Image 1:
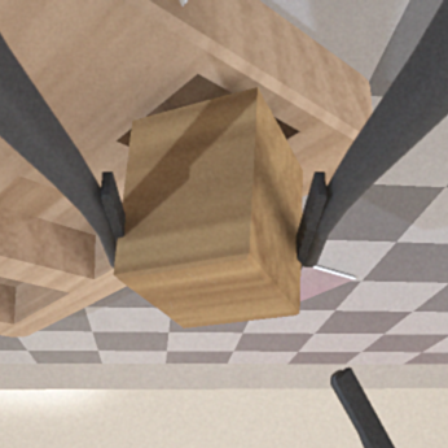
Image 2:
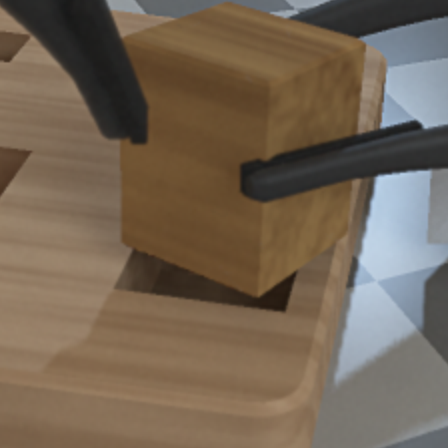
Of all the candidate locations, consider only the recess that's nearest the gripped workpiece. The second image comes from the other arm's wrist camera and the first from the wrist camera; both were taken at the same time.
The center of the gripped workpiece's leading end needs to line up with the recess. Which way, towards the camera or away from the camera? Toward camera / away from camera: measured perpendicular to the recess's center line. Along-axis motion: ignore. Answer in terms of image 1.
away
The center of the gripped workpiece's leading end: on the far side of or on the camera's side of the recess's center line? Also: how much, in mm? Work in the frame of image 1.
camera's side, 2.1 mm
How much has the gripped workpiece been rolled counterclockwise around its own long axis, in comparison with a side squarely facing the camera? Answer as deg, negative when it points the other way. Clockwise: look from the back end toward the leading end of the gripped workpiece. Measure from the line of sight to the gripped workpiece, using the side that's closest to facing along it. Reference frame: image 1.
27
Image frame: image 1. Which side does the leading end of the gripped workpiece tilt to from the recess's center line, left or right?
right
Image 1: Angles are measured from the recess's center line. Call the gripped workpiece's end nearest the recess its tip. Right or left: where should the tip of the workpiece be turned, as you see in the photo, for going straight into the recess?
left
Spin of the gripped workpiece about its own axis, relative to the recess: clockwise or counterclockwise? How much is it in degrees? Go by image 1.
clockwise, 24 deg
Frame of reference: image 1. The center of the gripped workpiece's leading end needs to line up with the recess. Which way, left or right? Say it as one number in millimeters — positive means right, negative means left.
-3.3
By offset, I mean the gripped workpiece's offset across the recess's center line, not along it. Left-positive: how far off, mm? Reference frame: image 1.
-3.3 mm
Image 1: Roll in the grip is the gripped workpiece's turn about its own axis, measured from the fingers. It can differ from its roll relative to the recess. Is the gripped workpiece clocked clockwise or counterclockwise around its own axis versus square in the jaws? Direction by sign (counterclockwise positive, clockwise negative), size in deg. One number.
25
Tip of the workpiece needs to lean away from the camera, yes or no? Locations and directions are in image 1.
No
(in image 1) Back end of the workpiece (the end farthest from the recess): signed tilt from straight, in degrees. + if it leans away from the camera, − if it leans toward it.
-4°
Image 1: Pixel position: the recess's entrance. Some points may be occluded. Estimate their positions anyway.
[207, 136]
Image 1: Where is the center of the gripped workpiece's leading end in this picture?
[222, 144]
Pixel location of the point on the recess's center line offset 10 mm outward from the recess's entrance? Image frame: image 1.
[208, 174]
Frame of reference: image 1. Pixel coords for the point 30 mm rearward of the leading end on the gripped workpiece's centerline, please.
[213, 261]
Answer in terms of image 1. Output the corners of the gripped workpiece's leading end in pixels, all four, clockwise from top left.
[137, 119], [255, 87], [299, 166], [195, 188]
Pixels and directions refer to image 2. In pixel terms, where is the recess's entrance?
[218, 251]
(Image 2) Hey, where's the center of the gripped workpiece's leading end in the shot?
[237, 242]
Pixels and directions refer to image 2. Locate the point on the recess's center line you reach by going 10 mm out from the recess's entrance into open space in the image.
[218, 206]
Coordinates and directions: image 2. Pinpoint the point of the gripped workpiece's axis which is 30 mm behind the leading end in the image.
[244, 87]
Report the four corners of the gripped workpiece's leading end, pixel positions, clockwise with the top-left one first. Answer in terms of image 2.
[127, 246], [220, 194], [341, 238], [256, 297]
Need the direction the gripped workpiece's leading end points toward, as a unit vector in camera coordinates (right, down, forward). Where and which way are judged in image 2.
[-0.11, 0.85, 0.51]
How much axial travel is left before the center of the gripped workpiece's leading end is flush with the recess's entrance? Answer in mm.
3.4 mm
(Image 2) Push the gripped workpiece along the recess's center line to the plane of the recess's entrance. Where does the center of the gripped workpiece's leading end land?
[237, 257]
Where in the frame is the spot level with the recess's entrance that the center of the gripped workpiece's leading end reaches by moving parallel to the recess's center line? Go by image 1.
[221, 130]
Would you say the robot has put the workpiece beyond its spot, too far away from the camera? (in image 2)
No
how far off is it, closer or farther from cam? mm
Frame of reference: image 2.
closer, 1.8 mm
